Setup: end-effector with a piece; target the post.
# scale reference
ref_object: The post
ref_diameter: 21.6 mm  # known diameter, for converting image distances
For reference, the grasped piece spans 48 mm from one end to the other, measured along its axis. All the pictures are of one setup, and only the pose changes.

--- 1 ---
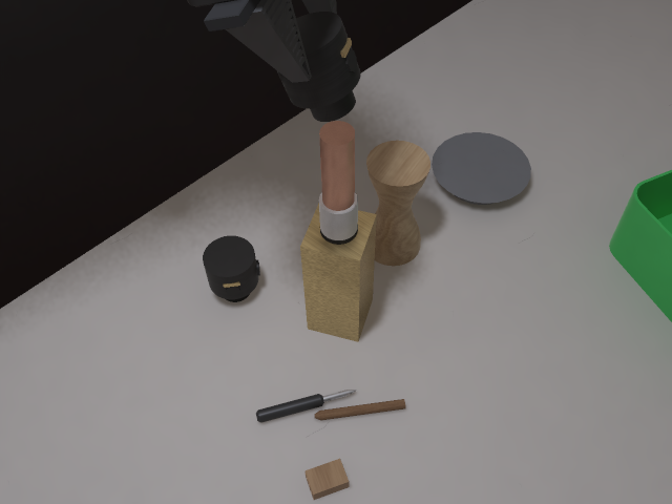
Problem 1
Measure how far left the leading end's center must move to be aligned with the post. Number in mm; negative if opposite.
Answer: -1.5
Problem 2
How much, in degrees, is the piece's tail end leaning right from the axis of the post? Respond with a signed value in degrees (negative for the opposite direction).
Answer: -18.1
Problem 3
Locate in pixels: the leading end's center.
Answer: (334, 107)
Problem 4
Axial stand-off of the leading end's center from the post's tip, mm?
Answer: 29.1 mm

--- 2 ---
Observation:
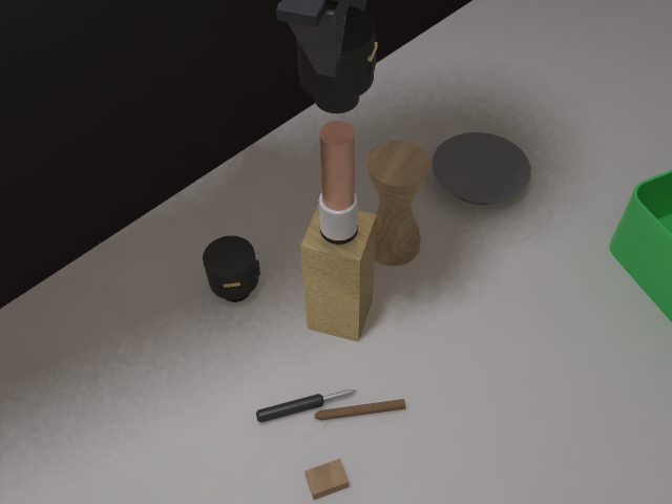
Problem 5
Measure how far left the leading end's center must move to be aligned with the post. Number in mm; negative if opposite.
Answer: 0.1
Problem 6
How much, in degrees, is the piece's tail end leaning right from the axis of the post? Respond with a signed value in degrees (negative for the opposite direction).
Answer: 0.0
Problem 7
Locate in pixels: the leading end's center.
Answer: (336, 98)
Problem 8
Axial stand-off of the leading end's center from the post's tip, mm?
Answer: 26.5 mm

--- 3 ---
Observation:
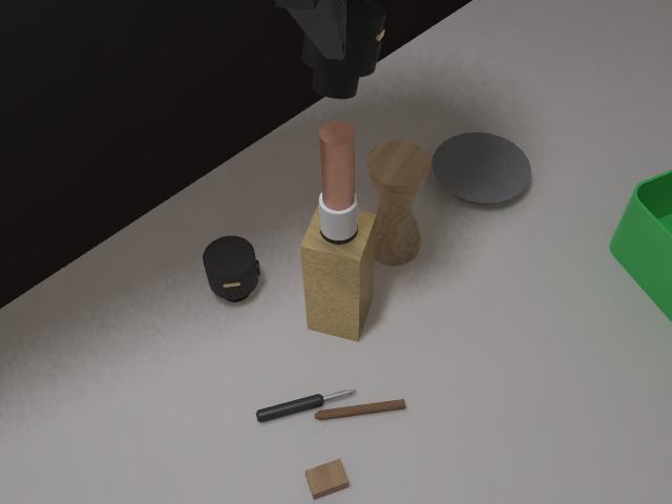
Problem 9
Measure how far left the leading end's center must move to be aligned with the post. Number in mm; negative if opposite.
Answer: -1.4
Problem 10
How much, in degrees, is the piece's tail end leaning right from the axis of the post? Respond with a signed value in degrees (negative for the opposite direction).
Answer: 10.0
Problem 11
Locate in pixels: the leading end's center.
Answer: (334, 90)
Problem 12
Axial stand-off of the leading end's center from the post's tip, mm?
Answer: 30.9 mm

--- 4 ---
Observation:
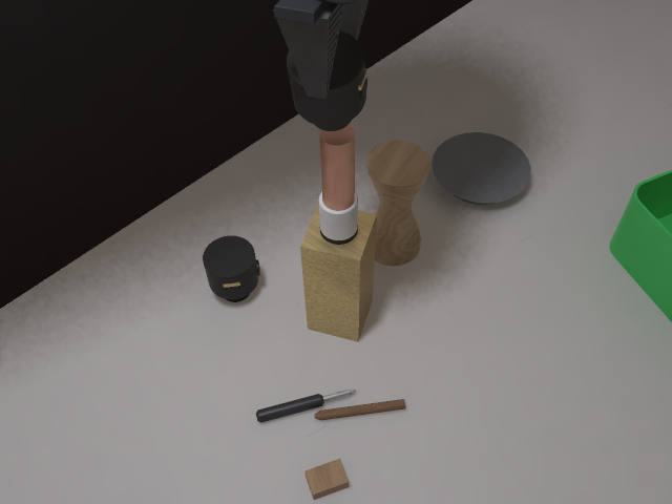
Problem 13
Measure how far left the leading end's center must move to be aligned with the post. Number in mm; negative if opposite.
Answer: -2.9
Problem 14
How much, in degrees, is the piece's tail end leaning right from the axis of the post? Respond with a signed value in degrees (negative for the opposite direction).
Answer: -3.4
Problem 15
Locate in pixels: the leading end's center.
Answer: (332, 113)
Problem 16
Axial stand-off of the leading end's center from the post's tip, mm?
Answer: 13.6 mm

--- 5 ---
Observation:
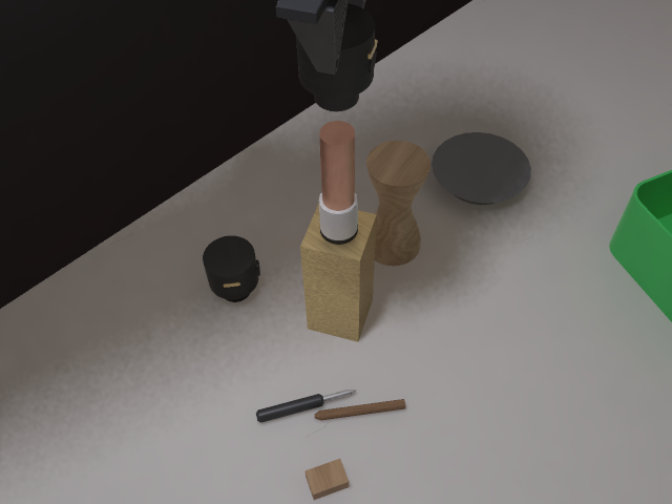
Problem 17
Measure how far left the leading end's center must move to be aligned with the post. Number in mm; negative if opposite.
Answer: 0.0
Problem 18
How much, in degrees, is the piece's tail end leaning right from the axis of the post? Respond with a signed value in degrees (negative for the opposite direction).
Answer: 0.0
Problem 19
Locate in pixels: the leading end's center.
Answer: (336, 96)
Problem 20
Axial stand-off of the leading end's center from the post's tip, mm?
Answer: 27.9 mm

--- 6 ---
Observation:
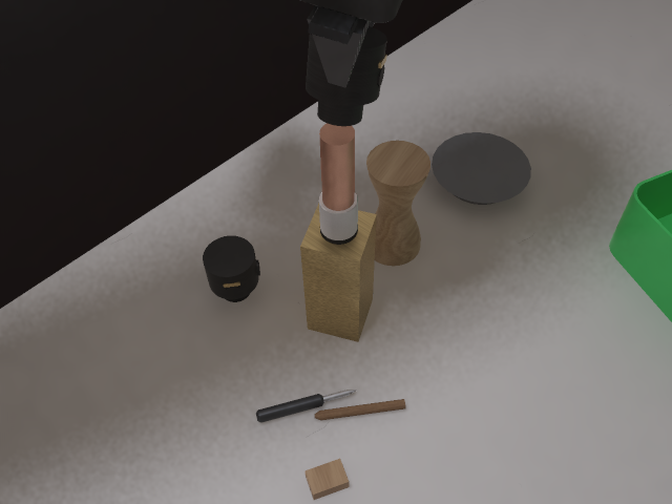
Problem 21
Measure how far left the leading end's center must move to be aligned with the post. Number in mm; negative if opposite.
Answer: 1.5
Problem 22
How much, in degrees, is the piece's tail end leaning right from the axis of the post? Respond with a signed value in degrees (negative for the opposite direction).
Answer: 6.6
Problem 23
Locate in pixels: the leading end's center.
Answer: (339, 116)
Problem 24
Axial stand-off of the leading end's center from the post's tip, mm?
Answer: 21.1 mm

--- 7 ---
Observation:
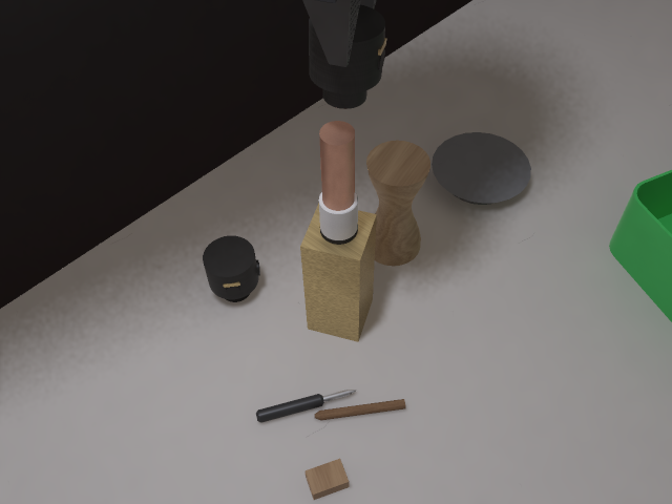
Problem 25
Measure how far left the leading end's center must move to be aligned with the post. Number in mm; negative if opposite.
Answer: 4.7
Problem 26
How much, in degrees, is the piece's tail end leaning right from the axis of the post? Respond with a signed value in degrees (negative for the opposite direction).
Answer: 1.9
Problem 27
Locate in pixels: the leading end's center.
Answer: (344, 96)
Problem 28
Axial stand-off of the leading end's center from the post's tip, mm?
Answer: 20.7 mm
